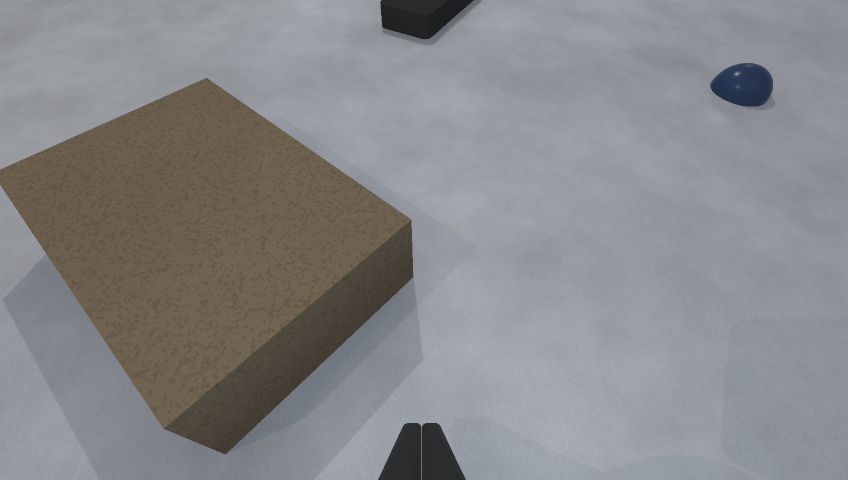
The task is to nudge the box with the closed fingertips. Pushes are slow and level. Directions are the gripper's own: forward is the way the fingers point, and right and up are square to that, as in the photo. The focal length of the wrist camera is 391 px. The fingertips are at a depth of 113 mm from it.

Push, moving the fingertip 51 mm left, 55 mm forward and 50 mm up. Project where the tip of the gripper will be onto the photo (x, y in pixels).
(294, 230)

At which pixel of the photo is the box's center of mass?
(214, 227)

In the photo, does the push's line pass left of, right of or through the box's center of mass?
Right of it

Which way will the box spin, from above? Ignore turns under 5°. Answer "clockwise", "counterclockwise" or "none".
counterclockwise

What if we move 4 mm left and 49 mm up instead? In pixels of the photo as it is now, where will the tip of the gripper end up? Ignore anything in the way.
(407, 264)
